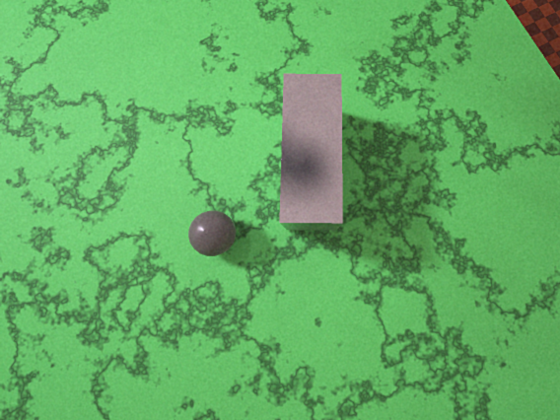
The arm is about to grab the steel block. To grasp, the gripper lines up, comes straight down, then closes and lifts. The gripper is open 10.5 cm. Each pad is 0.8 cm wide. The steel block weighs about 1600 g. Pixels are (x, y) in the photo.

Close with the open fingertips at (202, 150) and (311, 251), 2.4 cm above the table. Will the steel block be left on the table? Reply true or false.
true
